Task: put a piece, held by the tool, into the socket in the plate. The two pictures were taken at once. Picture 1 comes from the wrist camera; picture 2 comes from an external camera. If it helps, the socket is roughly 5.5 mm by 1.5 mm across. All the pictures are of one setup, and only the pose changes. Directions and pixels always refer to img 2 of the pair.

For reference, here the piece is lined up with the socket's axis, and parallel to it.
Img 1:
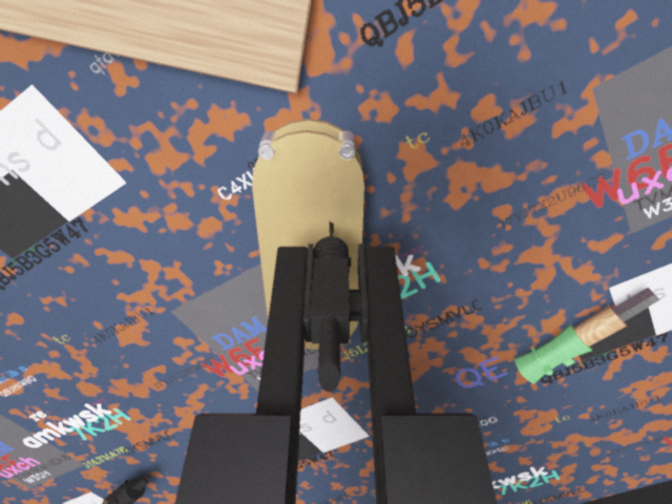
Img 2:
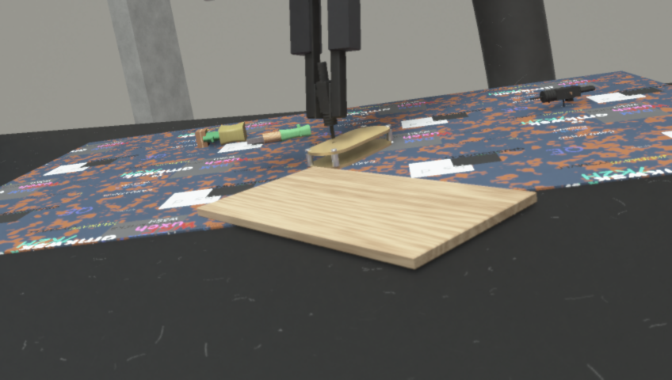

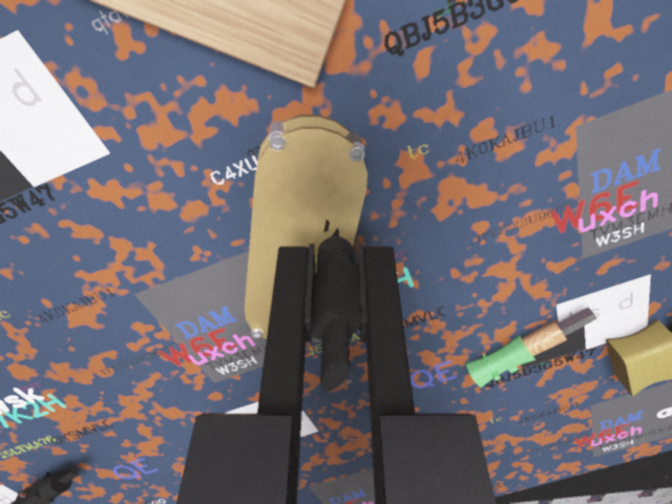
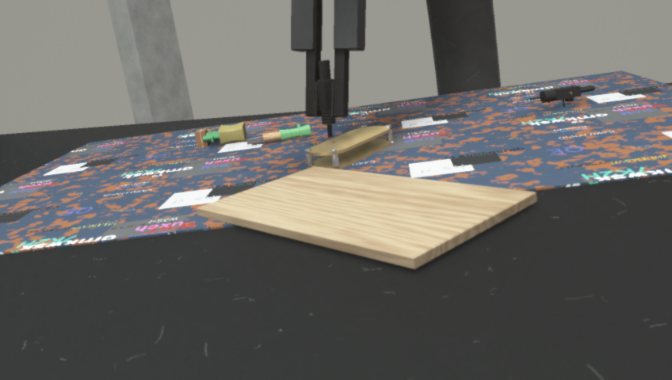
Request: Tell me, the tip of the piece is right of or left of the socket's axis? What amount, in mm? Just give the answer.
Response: Left, 2 mm
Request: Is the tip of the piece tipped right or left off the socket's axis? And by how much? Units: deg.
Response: Left, 3.9°
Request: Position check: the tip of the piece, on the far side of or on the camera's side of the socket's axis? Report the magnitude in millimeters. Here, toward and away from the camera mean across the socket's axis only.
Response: Far side, 1 mm
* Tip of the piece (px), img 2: [330, 137]
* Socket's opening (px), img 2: [333, 142]

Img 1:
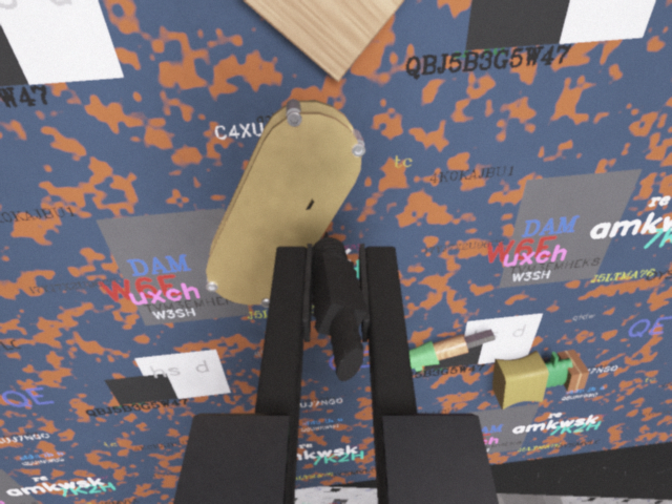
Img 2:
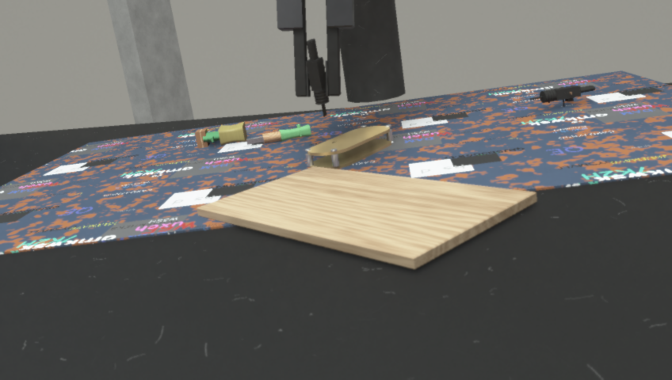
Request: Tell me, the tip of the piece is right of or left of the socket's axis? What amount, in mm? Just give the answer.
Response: Left, 4 mm
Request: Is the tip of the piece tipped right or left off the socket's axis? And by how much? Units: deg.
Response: Right, 2.0°
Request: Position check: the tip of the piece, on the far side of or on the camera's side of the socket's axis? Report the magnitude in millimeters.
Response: 0 mm
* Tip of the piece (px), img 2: [325, 116]
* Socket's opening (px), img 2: [333, 142]

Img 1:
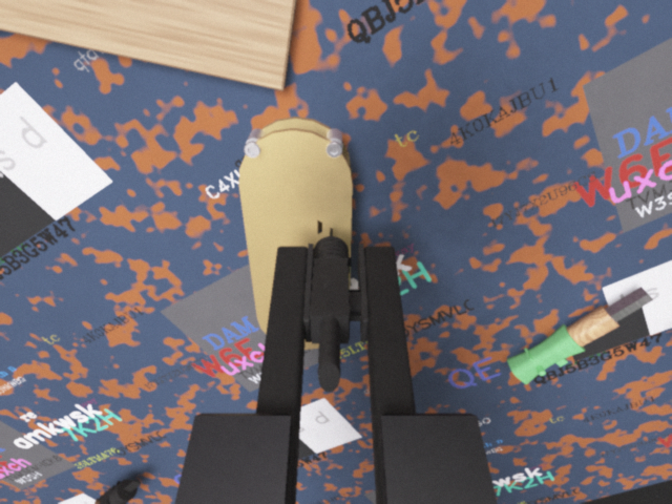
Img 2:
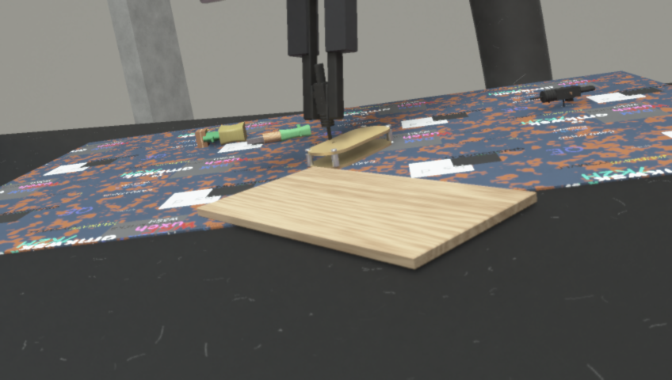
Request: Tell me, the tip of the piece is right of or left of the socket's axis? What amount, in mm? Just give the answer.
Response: Left, 2 mm
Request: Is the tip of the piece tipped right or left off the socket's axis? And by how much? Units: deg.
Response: 0.0°
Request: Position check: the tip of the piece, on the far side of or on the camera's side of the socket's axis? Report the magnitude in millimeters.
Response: Far side, 3 mm
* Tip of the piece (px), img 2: [330, 139]
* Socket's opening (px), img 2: [333, 142]

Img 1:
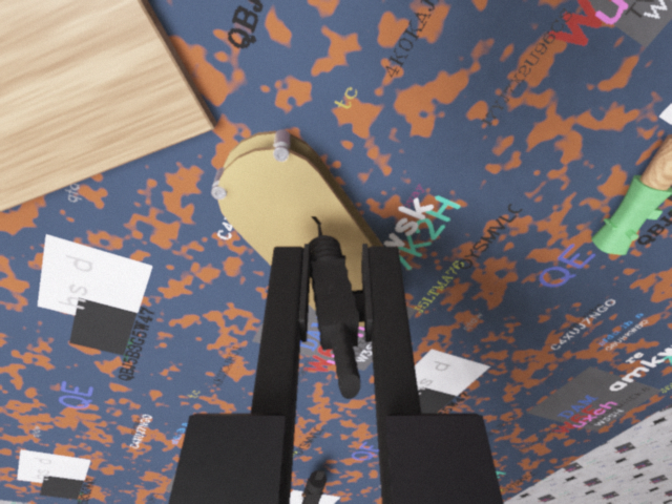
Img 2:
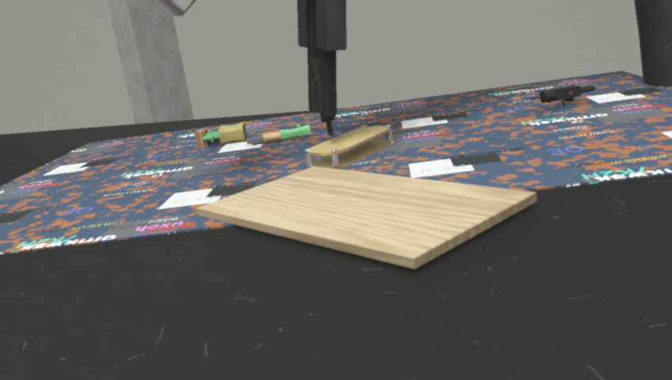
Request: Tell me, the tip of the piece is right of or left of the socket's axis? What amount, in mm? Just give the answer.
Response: Left, 1 mm
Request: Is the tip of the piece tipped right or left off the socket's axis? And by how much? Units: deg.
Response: Right, 1.5°
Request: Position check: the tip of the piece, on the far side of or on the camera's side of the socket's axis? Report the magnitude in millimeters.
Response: 0 mm
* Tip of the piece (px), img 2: [330, 135]
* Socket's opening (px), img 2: [333, 142]

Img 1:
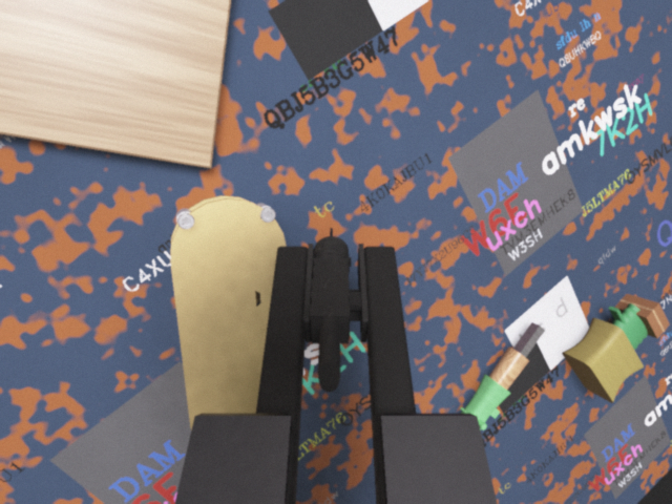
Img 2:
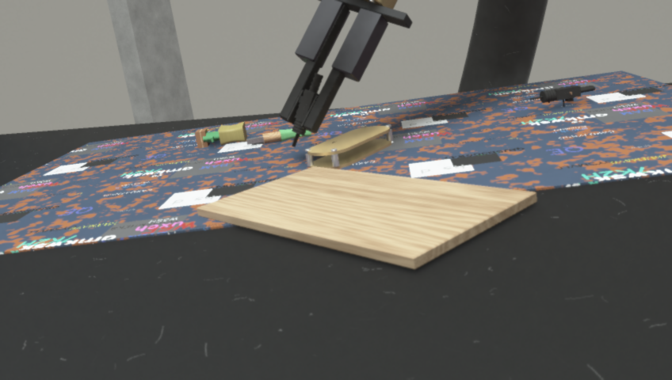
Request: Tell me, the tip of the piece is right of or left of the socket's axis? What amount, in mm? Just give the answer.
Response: Left, 31 mm
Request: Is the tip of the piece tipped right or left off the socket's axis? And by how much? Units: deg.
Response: Left, 29.0°
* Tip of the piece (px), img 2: [293, 146]
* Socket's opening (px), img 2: [333, 142]
